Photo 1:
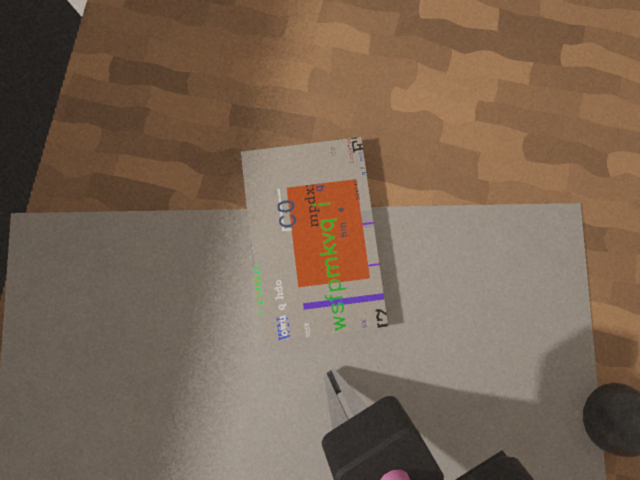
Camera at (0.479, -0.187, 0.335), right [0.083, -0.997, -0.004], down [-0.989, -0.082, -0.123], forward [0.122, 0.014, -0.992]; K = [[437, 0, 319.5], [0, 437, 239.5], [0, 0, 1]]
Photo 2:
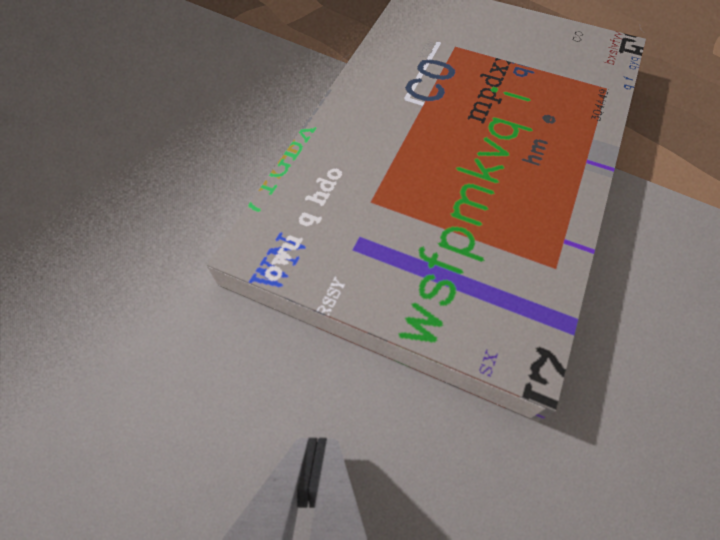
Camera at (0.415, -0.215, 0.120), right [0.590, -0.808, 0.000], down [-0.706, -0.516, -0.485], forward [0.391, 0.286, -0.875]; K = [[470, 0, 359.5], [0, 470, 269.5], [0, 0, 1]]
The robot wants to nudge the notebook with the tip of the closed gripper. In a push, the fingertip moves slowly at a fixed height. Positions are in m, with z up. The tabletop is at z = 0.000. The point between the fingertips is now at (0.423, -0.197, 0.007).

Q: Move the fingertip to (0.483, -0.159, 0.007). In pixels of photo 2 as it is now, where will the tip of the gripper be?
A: (343, 196)

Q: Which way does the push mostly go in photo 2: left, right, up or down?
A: up

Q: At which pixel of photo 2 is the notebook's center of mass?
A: (456, 148)

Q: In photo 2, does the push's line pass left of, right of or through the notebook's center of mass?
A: Left of it

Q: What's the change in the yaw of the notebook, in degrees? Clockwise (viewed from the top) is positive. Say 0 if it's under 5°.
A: 13

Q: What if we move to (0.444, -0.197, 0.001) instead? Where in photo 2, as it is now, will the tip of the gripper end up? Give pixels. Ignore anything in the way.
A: (369, 380)

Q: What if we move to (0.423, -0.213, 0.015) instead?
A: (374, 488)
